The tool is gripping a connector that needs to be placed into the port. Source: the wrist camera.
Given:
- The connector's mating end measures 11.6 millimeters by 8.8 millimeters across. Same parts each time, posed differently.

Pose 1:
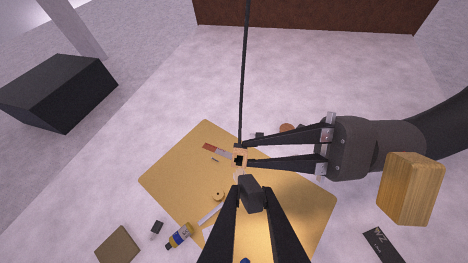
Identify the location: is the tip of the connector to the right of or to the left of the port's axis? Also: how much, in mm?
Left, 0.1 mm
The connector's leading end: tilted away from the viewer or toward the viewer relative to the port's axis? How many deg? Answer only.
Toward, 2 degrees

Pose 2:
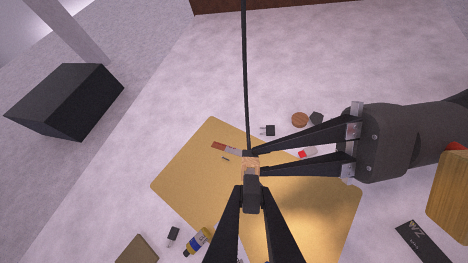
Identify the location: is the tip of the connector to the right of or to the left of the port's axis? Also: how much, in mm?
0.0 mm
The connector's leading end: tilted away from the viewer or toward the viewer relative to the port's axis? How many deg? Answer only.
0 degrees

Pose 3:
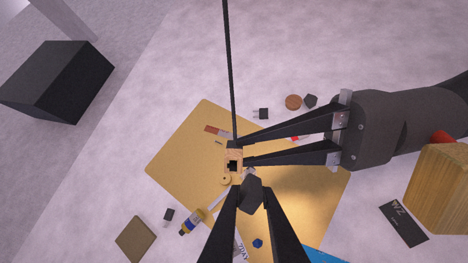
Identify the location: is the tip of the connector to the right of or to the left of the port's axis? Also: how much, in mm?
Right, 14.7 mm
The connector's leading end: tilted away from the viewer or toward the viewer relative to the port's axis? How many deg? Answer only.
Away, 7 degrees

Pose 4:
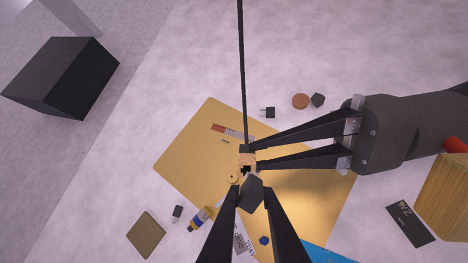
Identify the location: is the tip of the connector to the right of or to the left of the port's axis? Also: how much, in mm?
Right, 4.1 mm
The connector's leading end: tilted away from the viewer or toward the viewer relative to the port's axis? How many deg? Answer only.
Away, 15 degrees

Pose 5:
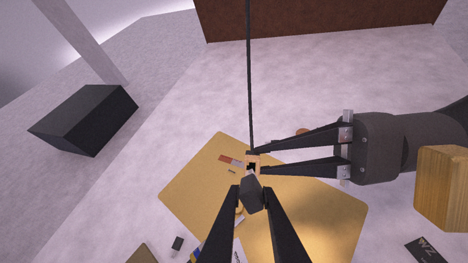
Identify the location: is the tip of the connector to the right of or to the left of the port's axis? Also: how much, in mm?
Right, 0.3 mm
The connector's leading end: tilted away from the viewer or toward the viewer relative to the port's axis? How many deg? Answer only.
Toward, 3 degrees

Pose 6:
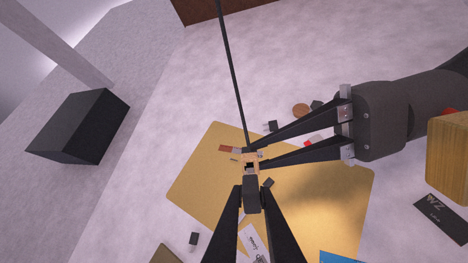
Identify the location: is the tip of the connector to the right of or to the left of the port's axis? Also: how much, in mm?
Left, 0.1 mm
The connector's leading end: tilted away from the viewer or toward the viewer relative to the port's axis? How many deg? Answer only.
0 degrees

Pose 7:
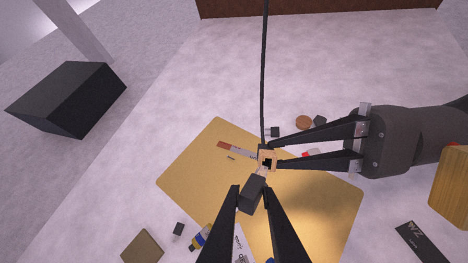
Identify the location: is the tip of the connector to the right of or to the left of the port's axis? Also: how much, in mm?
Left, 5.1 mm
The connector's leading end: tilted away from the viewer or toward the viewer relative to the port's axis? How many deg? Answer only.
Toward, 7 degrees

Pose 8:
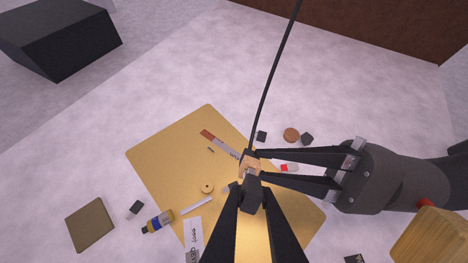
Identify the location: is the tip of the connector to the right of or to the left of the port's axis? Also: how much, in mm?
Right, 0.1 mm
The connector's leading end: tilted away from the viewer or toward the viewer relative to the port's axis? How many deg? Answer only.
0 degrees
